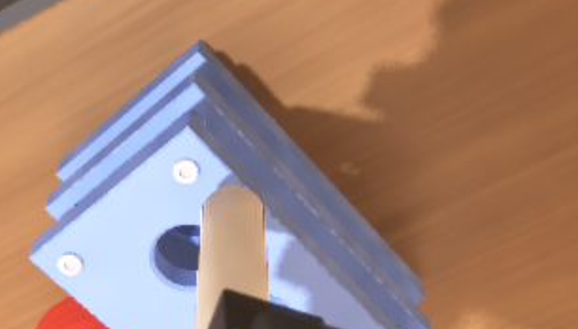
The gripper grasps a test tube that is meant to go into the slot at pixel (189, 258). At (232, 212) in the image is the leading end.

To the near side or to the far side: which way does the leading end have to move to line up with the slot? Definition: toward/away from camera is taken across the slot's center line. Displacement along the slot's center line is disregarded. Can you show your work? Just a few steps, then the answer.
Leading end at (232, 212), slot at (189, 258)
Gap along the axis ≈ 6.7 mm
Pushed straight in, it lands at (234, 193)
Its miss has a component of 68.8 px to the near side
Scale that way ≈ 4.93 px/mm
Offset = 68.8 / 4.93 = 14.0 mm
Answer: Far side
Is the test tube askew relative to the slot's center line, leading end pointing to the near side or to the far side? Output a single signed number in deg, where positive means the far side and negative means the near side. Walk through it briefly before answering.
If it were straight, the test tube would be seen about 30° from end-on
It's seen about 25° from end-on
Its tail end leans 30 - 25 = 5° to the near side, so its leading end points to the far side
Answer: 5
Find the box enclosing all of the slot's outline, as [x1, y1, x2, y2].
[153, 226, 225, 288]
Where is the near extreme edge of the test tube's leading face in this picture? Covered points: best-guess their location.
(235, 186)
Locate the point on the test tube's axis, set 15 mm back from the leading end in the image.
(233, 253)
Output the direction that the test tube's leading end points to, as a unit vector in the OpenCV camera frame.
[0.00, -0.54, 0.84]
